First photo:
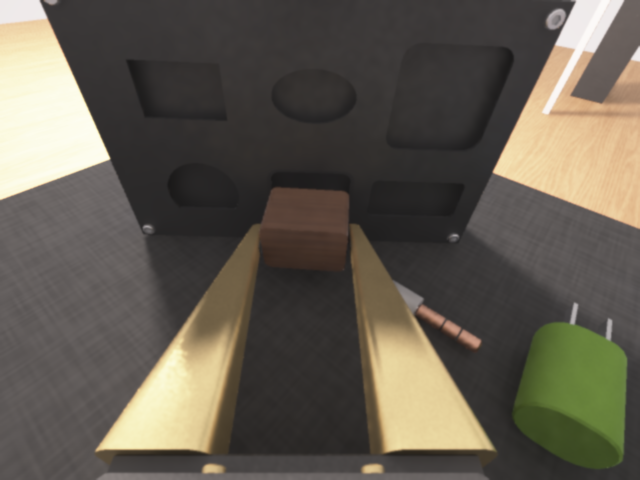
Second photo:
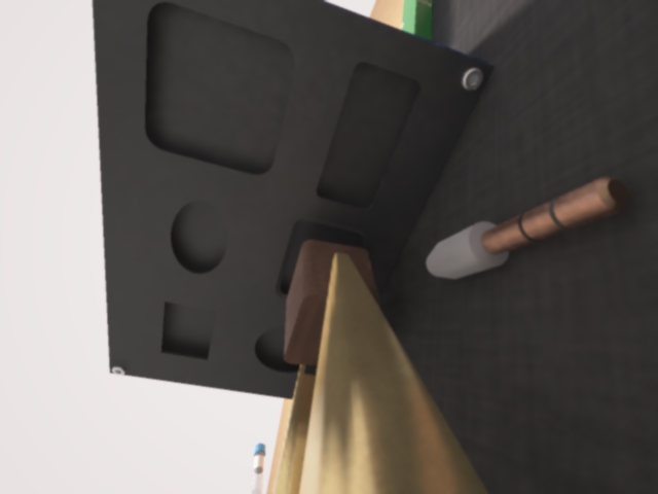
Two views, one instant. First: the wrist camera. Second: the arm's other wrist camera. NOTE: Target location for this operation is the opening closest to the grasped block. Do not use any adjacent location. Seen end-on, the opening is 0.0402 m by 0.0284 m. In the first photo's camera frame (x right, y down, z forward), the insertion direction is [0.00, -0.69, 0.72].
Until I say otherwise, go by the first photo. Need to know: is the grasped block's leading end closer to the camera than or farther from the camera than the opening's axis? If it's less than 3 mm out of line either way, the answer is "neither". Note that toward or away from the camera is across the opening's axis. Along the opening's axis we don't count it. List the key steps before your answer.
The first photo: leading end at (310, 209), opening at (310, 196)
The second photo: leading end at (325, 279), opening at (320, 266)
Let g be the gap along the axis, d the offset away from the first photo's camera, and s the offset to the right in the first photo
s ≈ 0.0 mm
In the first photo it looks 6.6 mm out along the axis: 0.6 g + 0.8 d = 6.6
In the second photo it looks 1.9 mm across the axis (right is positive): 0.95 d + 0.3 s = 1.9
Solving: g = 8.3 mm, d = 2.0 mm
Answer: neither
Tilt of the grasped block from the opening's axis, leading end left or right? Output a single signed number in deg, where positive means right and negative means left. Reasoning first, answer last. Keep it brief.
Leading end at (310, 209)
20 mm back along its center line: (305, 238)
If it were straight, that would be at (309, 237)
The difference has a component of 4.1 px left
At about 2.14 px/mm, that's 4.1 / 2.14 = 1.9 mm
Its back end leans asin(1.9 / 20) = 5° that way, so its leading end points right
Answer: +5
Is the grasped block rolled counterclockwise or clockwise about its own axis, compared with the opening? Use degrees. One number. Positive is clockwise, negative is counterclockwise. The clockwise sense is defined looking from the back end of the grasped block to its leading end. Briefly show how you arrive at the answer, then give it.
Across its leading end, its midline runs from (272, 207) to (347, 212)
Matched to the opening, that would run from (272, 206) to (347, 213)
So it's rolled about 2° counterclockwise
Answer: -2
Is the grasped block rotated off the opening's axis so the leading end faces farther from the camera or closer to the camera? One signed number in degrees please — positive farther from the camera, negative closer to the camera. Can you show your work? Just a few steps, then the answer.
If it were straight, the grasped block would be seen about 39° from end-on
It's seen about 42° from end-on
Its back end leans 42 - 39 = 3° farther from the camera, so its leading end points closer to the camera
Answer: -3
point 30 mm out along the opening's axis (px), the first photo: (309, 236)
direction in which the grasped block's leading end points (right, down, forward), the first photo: [0.09, -0.72, 0.69]
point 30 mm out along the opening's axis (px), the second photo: (322, 316)
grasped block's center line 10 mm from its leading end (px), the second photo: (326, 297)
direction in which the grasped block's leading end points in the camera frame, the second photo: [-0.06, -0.62, 0.78]
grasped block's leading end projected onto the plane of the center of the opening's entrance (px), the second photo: (324, 267)
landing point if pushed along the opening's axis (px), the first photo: (310, 199)
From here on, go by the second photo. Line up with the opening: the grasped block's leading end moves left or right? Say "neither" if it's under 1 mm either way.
left
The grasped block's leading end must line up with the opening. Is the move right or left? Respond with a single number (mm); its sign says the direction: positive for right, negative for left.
-1.9
